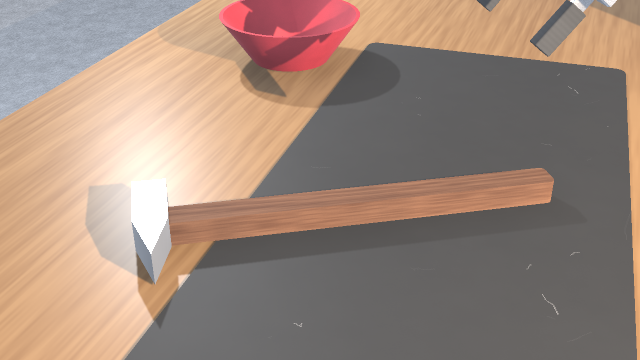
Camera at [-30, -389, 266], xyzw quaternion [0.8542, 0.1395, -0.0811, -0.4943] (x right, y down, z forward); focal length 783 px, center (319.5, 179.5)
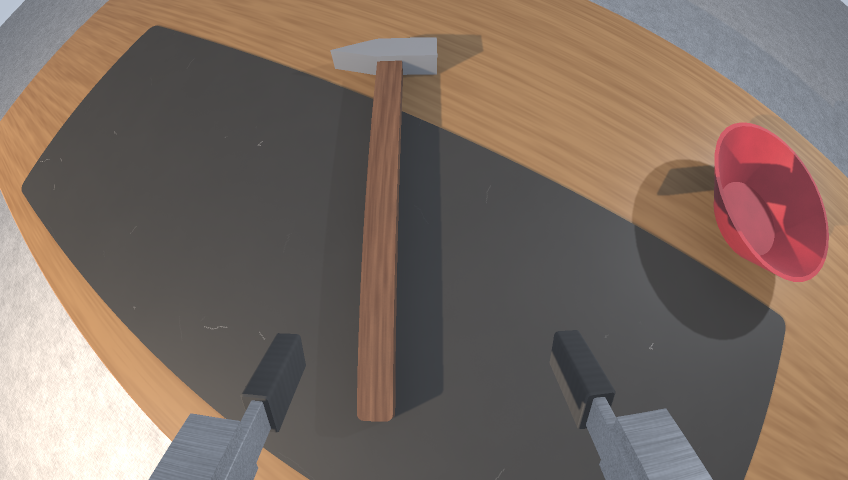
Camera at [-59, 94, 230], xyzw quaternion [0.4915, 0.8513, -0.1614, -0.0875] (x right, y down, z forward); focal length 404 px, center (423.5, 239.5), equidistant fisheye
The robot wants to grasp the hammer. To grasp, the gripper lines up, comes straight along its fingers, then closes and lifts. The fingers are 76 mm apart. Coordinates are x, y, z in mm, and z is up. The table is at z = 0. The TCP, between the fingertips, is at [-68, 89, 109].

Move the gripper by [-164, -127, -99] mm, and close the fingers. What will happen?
It's held firmly, and lifts cleanly.

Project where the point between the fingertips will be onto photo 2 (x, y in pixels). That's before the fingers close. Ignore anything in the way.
[389, 76]

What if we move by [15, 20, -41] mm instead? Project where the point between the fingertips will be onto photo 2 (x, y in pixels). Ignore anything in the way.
[453, 418]

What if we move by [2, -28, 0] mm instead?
[344, 311]
